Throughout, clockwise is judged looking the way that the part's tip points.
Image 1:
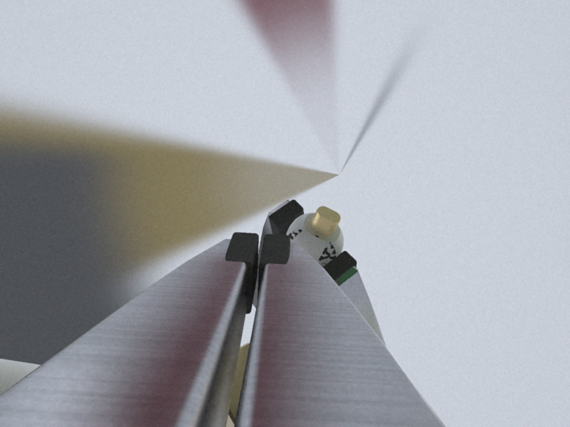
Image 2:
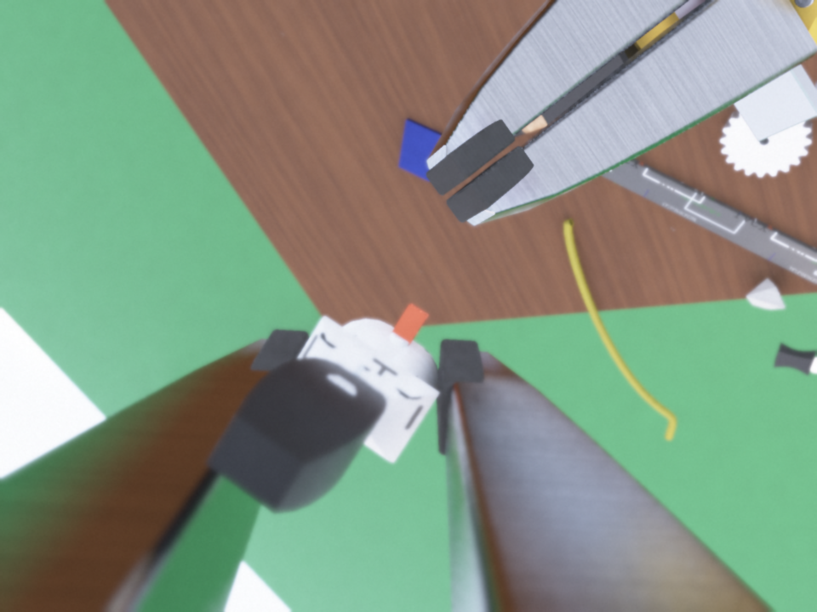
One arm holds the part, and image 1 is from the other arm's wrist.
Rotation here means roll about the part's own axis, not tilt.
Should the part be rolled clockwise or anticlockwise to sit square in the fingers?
Anticlockwise
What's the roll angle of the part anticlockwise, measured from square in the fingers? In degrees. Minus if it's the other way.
-29
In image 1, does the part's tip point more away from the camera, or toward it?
Toward
